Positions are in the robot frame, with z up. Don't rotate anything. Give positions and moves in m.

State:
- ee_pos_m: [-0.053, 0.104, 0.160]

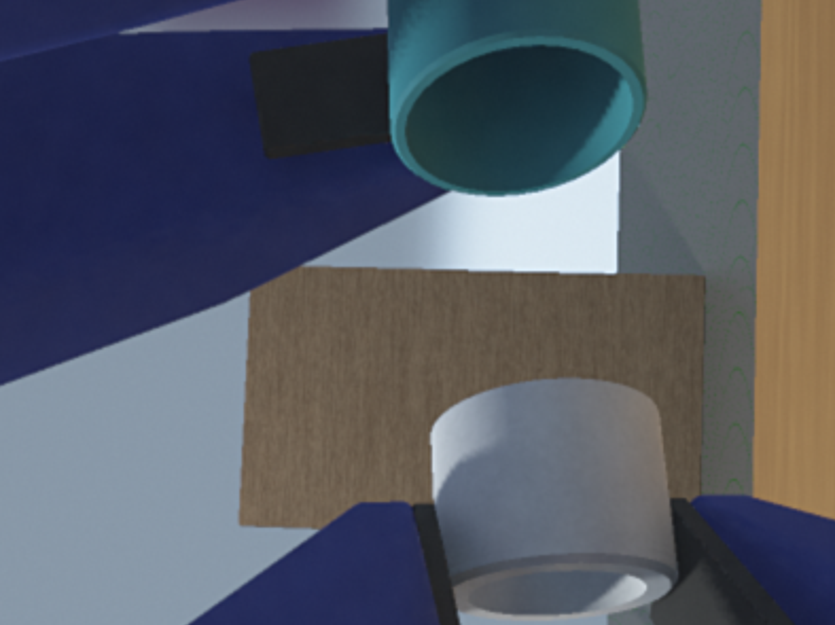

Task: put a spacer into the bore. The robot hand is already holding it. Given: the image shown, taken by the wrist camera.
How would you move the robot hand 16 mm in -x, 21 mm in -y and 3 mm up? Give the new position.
[-0.069, 0.083, 0.163]
